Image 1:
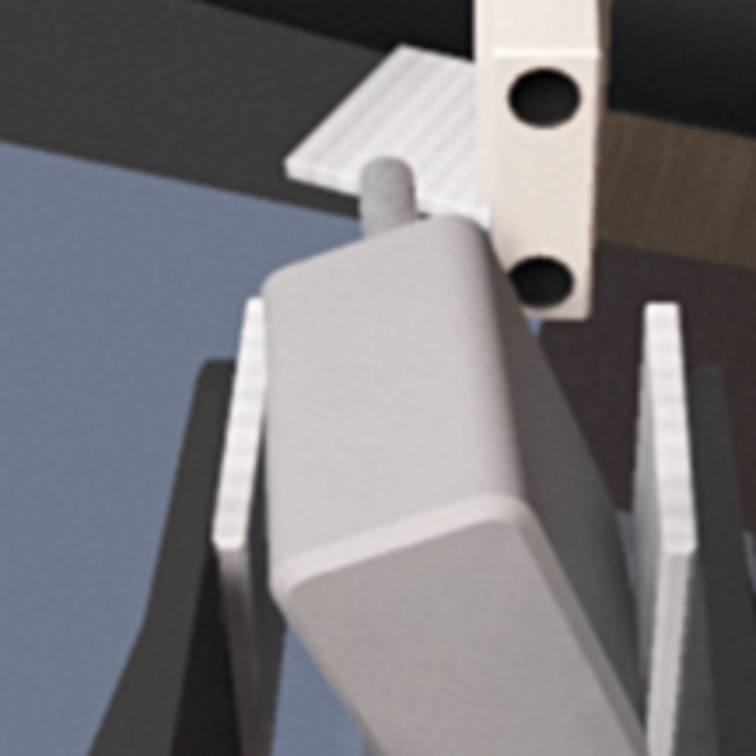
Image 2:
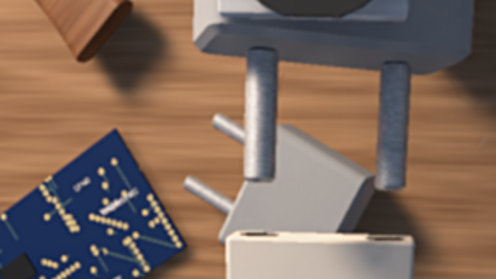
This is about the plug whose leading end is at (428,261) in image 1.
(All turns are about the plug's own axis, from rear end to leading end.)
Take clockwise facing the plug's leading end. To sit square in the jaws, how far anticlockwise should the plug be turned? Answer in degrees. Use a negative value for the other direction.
+20
